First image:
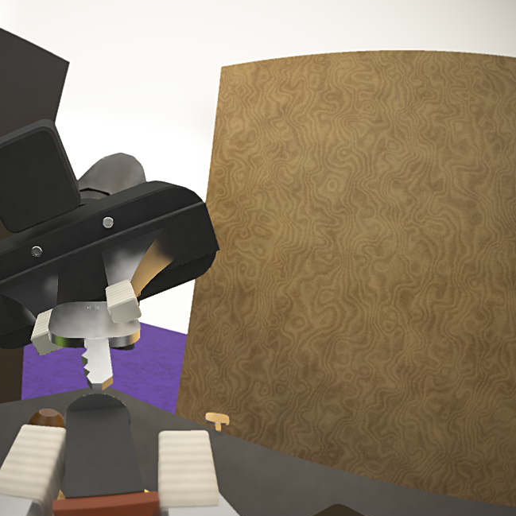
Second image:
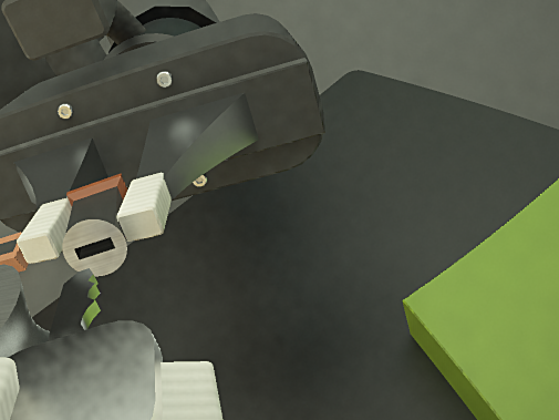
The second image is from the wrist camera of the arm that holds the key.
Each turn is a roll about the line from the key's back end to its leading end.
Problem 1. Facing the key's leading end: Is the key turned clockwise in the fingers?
yes
